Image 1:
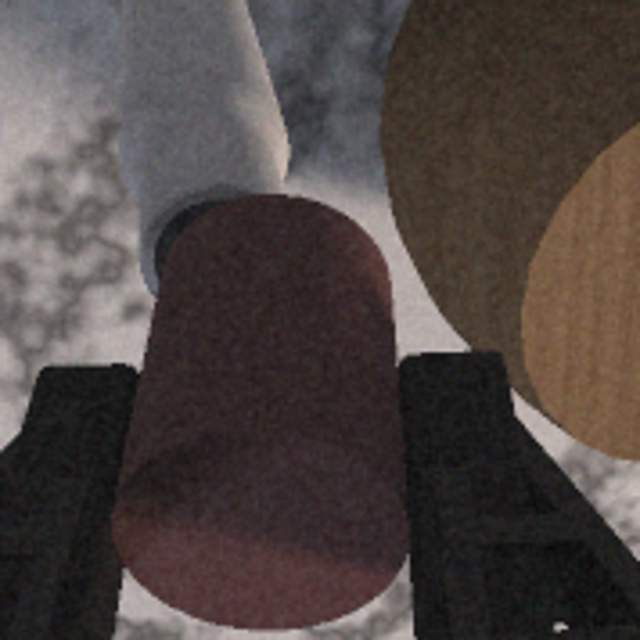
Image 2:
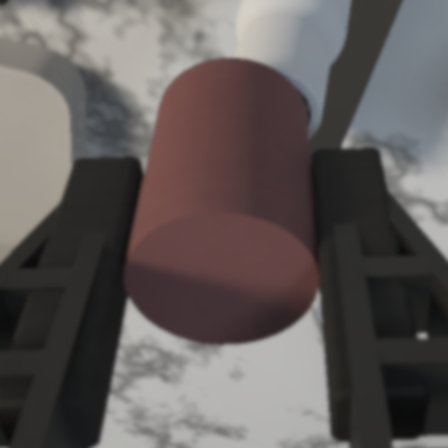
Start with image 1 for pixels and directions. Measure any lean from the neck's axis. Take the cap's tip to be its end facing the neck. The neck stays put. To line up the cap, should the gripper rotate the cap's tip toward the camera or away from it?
Rotate the tip 2° away from the camera.
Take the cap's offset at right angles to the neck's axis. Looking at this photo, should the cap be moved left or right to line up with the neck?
It should be moved left.
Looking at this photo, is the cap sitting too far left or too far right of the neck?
It's sitting too far right.
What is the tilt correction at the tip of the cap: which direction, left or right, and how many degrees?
Left, 9°
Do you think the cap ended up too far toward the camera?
No
